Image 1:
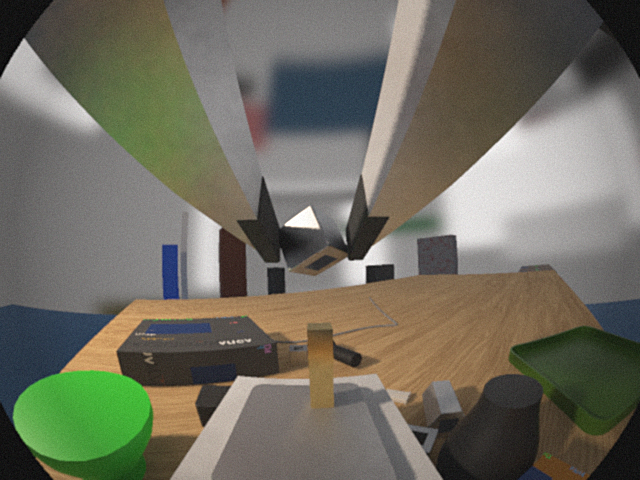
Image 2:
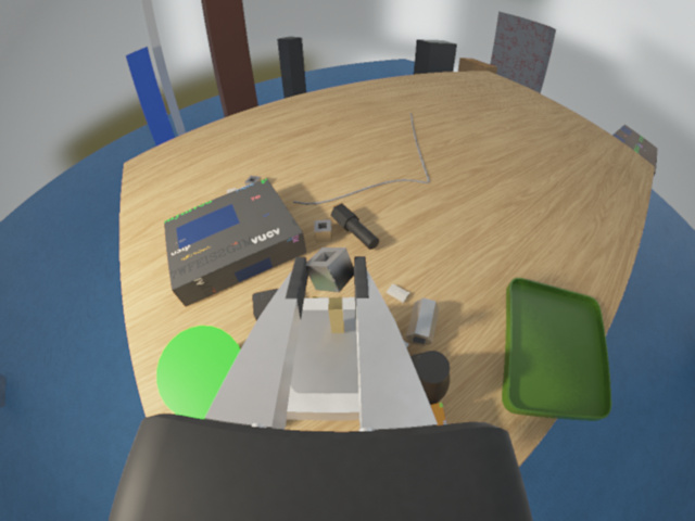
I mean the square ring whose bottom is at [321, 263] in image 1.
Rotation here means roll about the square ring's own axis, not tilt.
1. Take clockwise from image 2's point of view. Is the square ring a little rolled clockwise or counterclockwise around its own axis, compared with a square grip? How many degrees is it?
Clockwise, 33.6 degrees

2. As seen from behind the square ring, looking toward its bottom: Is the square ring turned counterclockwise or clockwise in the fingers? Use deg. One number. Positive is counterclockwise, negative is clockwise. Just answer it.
-33.6

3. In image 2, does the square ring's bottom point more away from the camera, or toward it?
Away

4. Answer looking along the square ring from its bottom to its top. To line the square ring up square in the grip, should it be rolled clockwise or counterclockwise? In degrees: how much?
Clockwise, 33.6 degrees
